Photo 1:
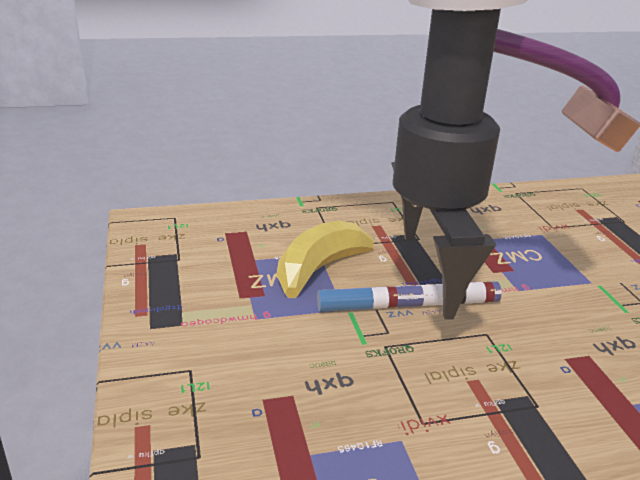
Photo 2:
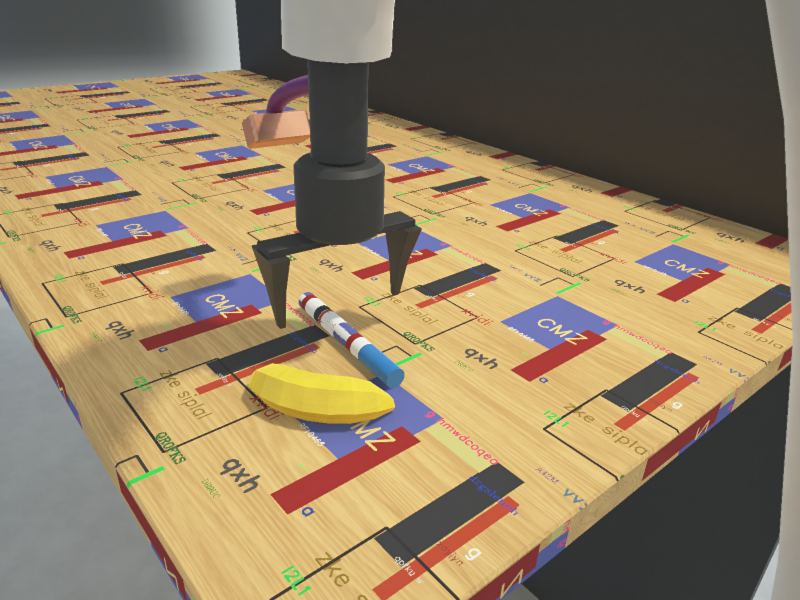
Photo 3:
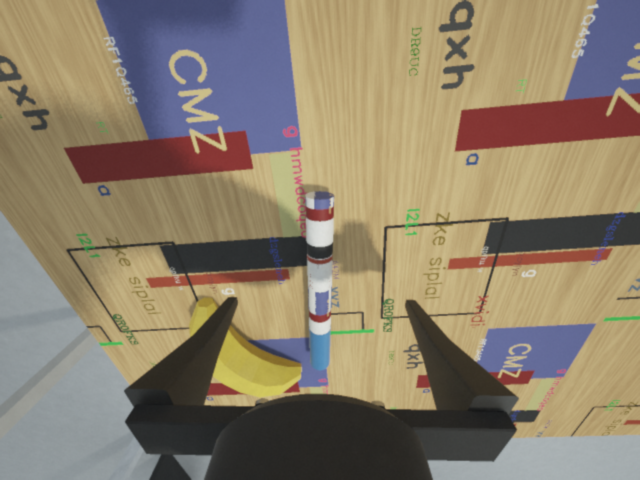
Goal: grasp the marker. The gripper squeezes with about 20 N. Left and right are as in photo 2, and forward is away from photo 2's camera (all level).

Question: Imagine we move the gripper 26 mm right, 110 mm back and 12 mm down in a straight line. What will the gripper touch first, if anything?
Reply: The banana
